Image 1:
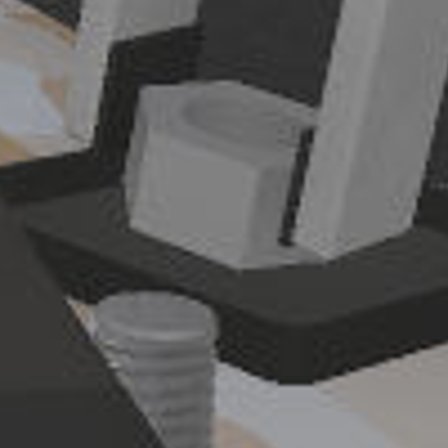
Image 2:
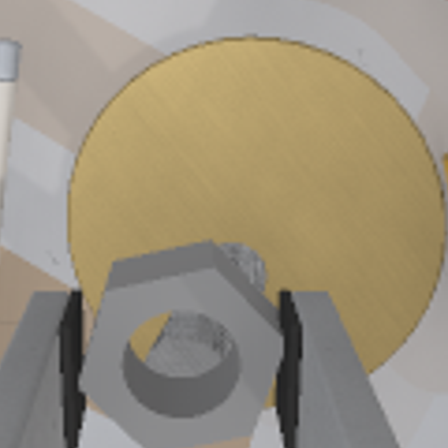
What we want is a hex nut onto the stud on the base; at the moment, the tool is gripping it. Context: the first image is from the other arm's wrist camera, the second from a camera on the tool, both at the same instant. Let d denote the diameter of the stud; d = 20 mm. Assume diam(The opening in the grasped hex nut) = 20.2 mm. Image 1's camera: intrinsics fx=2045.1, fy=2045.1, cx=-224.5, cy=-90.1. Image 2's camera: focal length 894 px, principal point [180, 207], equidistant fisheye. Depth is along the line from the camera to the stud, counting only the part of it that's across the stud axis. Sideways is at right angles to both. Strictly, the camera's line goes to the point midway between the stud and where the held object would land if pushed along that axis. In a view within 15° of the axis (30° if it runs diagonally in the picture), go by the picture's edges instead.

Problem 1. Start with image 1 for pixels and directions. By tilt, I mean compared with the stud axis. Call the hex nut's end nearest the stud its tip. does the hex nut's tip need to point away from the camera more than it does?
no

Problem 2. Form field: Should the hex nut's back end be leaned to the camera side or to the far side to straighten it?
The back end should be leaned 7° to the far side.

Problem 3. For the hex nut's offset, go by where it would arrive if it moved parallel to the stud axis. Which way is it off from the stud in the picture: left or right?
Right

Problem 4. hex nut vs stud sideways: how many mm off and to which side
10 mm, right

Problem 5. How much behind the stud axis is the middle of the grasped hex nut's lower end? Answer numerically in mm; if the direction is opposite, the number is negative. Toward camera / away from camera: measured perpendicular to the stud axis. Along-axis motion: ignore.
12

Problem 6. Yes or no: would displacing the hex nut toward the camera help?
Yes
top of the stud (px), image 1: [155, 311]
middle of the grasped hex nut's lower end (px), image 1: [225, 219]
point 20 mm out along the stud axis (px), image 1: [159, 188]
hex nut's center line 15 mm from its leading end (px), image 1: [243, 134]
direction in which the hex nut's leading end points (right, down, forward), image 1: [-0.12, 0.95, 0.29]
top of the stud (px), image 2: [186, 380]
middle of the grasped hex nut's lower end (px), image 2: [181, 329]
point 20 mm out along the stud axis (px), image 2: [166, 423]
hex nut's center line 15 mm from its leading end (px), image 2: [181, 361]
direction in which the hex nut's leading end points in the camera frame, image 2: [0.00, -0.24, 0.97]
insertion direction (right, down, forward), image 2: [0.19, -0.23, 0.96]
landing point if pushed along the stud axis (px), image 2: [192, 308]
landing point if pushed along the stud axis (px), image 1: [223, 290]
